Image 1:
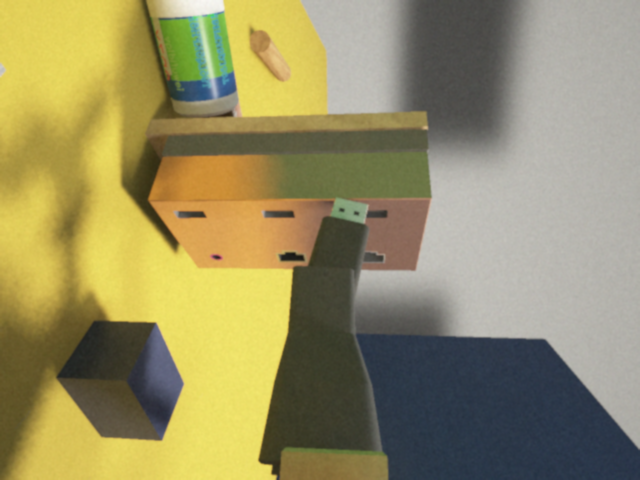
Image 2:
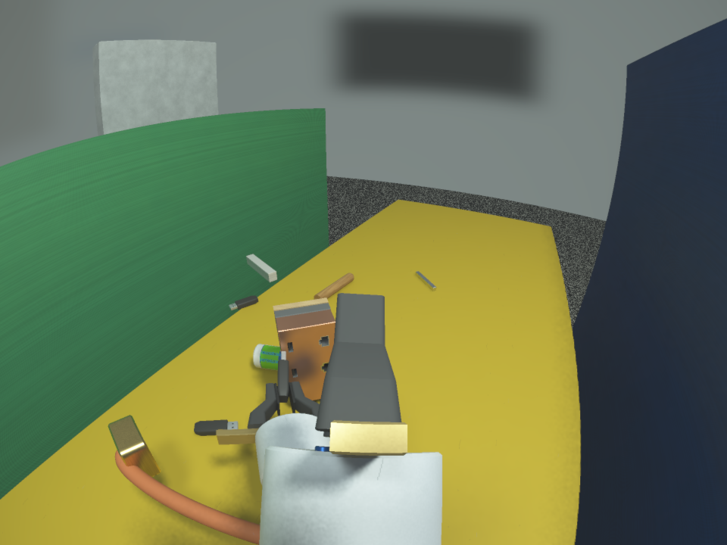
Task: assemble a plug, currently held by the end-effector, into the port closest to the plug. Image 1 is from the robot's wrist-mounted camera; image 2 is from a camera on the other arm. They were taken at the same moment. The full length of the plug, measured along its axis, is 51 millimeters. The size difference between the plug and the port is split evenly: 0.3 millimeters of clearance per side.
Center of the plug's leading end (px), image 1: (351, 204)
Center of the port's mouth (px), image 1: (370, 214)
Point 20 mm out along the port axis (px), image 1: (371, 260)
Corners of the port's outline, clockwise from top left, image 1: (354, 210), (387, 210), (387, 217), (354, 217)
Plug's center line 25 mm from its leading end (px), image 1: (337, 258)
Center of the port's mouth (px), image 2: (290, 347)
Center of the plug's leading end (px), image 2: (283, 355)
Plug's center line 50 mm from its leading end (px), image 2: (283, 398)
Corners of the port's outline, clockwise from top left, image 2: (287, 342), (292, 342), (293, 351), (288, 352)
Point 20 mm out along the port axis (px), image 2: (293, 360)
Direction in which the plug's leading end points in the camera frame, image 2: [-0.14, -0.58, 0.80]
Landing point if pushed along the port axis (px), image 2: (283, 354)
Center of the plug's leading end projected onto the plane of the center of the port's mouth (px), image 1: (351, 201)

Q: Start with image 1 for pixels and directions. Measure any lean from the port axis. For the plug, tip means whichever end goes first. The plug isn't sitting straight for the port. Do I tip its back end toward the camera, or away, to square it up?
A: Away

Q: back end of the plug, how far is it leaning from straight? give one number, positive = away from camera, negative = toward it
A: -9°

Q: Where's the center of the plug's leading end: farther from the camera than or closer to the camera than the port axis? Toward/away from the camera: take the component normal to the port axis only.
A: Closer

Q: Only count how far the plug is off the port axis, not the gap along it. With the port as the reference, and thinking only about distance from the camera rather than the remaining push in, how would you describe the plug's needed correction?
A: Further from the camera

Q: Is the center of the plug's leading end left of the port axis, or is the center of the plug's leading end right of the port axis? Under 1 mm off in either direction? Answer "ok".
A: Left

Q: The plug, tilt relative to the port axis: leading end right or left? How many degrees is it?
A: Right, 9°

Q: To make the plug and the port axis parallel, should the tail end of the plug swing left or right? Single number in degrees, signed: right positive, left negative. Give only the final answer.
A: 9

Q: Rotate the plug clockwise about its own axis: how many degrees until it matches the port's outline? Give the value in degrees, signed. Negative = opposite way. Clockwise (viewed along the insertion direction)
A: -9

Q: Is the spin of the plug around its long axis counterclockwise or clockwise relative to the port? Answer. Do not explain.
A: Clockwise
